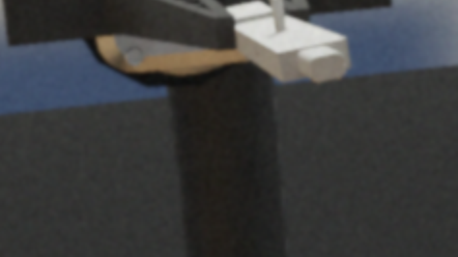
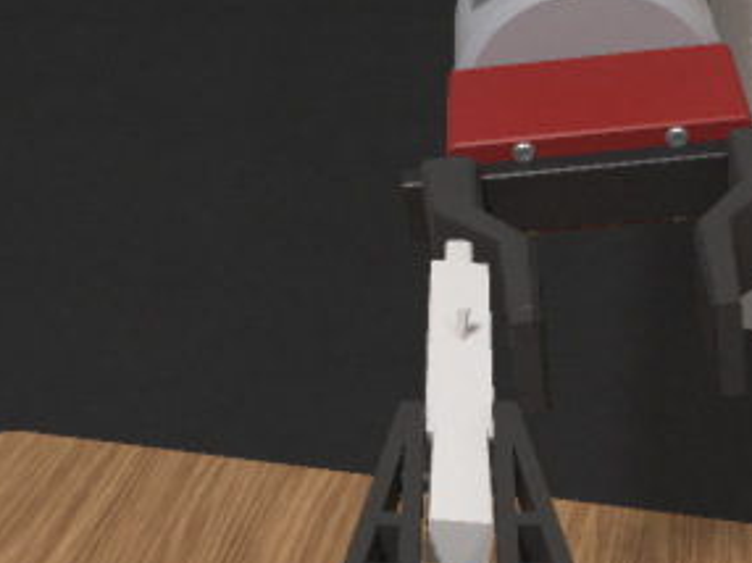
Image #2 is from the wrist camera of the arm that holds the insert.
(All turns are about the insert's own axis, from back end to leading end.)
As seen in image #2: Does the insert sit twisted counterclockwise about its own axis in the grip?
no

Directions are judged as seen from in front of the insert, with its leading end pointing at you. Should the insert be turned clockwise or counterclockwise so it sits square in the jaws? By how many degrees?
clockwise, 6°

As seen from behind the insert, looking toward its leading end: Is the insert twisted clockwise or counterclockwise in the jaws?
clockwise
